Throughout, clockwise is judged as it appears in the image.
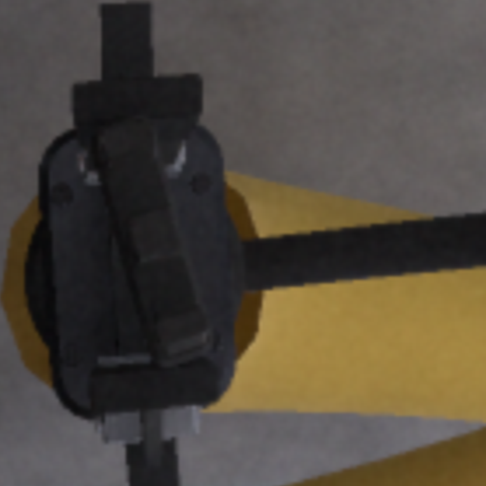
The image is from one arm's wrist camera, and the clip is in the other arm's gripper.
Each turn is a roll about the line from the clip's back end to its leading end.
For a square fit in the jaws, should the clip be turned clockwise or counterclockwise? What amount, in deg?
13° clockwise

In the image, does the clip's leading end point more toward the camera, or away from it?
Toward

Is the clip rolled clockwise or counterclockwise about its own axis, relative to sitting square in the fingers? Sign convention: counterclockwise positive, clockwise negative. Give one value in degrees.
13
